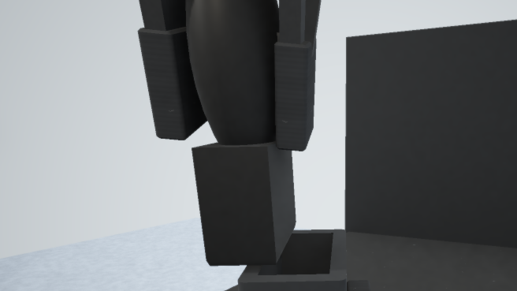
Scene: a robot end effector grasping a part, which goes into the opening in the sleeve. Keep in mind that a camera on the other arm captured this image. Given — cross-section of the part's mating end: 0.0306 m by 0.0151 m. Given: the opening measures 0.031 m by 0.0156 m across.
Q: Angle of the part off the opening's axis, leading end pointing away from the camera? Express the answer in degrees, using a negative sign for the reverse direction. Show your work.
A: If it were straight, the part would be seen about 72° from end-on
It's seen about 72° from end-on
Its tail end leans 72 - 72 = 0°
So: 0

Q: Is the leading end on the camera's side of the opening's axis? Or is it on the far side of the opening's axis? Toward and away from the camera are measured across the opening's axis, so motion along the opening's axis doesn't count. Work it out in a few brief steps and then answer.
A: Leading end at (258, 244), opening at (301, 250)
Gap along the axis ≈ 1.8 mm
Pushed straight in, it lands at (258, 250)
Its miss has a component of 3.3 px away from the camera
Scale that way ≈ 1.27 px/mm
Offset = 3.3 / 1.27 = 2.6 mm
So: Far side

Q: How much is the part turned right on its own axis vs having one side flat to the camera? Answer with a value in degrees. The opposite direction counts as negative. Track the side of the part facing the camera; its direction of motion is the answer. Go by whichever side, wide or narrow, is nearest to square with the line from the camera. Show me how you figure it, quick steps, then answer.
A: Across its leading end, its midline runs from (230, 244) to (286, 243)
Square to the camera, that would run from (228, 246) to (286, 241)
So it's rolled about 15° left
So: -15
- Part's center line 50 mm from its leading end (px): (238, 27)
